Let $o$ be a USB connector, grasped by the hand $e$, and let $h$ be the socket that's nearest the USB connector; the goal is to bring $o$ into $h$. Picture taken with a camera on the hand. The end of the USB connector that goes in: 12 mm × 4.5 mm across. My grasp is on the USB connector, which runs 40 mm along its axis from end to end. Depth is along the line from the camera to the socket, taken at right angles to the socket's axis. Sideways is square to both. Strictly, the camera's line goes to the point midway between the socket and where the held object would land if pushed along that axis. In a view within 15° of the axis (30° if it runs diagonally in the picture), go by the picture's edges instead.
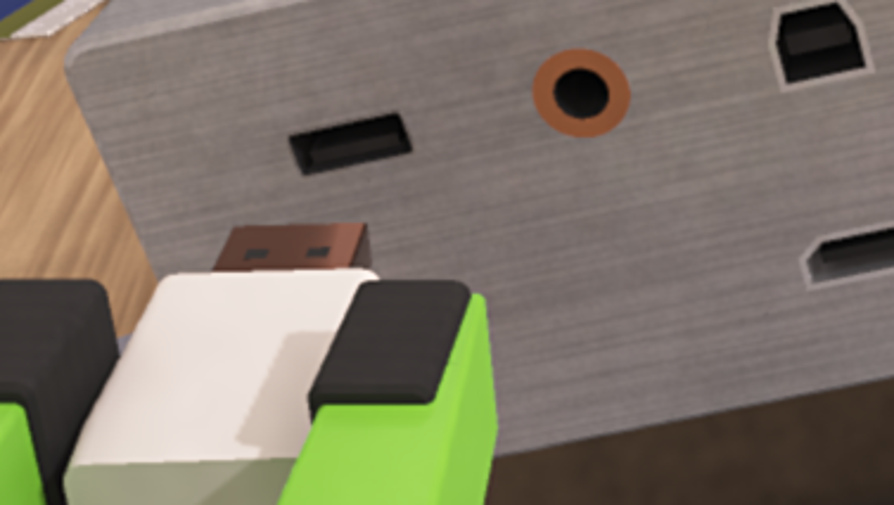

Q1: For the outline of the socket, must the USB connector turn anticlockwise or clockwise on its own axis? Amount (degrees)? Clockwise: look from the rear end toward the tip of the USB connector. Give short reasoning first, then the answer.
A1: Across its tip, its midline runs from (235,247) to (370,243)
Matched to the socket, that would run from (239,260) to (367,230)
So it's rolled about 13° clockwise
Answer: anticlockwise, 13 deg

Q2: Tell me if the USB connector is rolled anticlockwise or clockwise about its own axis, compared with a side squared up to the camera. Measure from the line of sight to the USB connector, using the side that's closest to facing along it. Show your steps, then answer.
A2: Across its tip, its midline runs from (235,247) to (370,243)
Square to the camera, that would run from (238,220) to (366,269)
So it's rolled about 26° anticlockwise
Answer: anticlockwise

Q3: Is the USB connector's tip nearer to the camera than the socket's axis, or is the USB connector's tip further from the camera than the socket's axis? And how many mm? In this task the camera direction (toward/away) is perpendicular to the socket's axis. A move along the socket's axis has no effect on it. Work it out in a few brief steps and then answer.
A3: Tip at (303,245), socket at (350,144)
Gap along the axis ≈ 29.7 mm
Pushed straight in, it lands at (371,107)
Its miss has a component of 41.6 px nearer to the camera
Scale that way ≈ 8.48 px/mm
Offset = 41.6 / 8.48 = 4.9 mm
Answer: nearer, 4.9 mm

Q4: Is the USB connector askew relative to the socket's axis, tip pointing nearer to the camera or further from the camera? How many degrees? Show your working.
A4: If it were straight, the USB connector would be seen about 32° from end-on
It's seen about 30° from end-on
Its rear end leans 32 - 30 = 2° nearer to the camera, so its tip points further from the camera
Answer: further, 2 deg
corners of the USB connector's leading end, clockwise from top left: (232,224), (367,221), (373,265), (239,268)
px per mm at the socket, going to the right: 9.8
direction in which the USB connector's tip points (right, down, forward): [-0.06, -0.44, 0.90]
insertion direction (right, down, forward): [-0.01, -0.45, 0.89]
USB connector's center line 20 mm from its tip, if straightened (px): (244,363)
